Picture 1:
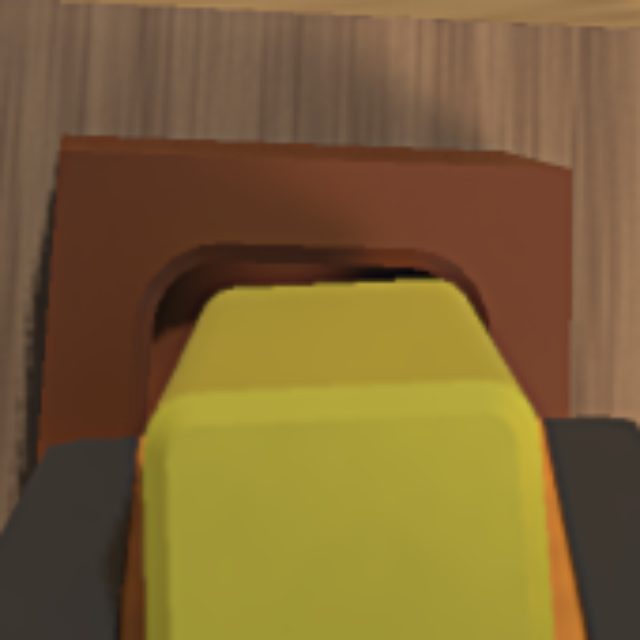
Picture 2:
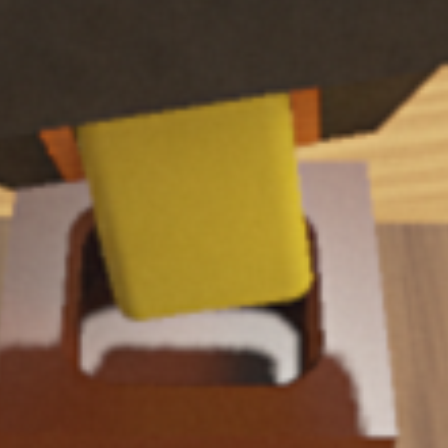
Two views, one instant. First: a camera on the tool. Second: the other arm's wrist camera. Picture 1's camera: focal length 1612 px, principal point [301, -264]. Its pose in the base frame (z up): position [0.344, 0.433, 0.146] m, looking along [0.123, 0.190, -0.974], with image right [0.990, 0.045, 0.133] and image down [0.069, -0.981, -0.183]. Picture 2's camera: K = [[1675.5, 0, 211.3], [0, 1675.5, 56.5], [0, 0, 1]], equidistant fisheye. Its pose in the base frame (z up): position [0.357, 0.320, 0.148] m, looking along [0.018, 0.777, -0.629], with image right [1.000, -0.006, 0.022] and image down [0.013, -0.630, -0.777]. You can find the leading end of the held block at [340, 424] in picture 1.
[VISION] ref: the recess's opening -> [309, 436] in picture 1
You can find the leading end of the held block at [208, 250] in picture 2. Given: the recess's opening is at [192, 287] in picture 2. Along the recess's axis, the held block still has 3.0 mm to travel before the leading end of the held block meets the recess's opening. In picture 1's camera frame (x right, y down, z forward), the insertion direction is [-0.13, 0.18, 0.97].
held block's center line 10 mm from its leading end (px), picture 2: [192, 157]
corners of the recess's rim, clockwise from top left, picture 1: [157, 262], [472, 271], [464, 612], [136, 611]
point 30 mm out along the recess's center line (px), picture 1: [417, 622]

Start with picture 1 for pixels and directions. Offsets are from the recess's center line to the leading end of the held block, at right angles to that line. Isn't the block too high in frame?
Yes

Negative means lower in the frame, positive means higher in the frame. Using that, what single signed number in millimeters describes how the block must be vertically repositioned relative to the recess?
-1.2 mm
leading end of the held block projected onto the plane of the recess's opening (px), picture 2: [208, 275]

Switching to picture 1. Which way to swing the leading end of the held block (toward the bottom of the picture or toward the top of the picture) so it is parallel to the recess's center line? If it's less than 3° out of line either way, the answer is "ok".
ok
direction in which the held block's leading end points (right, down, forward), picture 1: [0.01, 0.20, 0.98]

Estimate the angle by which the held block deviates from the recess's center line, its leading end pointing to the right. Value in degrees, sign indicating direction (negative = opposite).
8
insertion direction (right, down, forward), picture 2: [-0.02, 0.78, 0.63]

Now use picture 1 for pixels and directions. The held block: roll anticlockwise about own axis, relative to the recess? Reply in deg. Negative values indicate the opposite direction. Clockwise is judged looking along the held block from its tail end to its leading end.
5

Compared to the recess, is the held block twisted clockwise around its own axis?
no
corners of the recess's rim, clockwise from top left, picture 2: [83, 205], [302, 208], [312, 375], [72, 372]
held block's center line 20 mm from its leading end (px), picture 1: [345, 527]

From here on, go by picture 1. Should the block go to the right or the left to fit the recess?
It should go to the left.

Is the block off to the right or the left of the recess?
It's off to the right.
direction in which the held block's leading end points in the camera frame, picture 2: [0.13, 0.77, 0.62]
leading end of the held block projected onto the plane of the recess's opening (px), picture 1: [332, 412]

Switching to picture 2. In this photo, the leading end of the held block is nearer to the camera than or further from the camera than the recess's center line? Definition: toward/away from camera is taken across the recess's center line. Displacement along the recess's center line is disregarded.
further
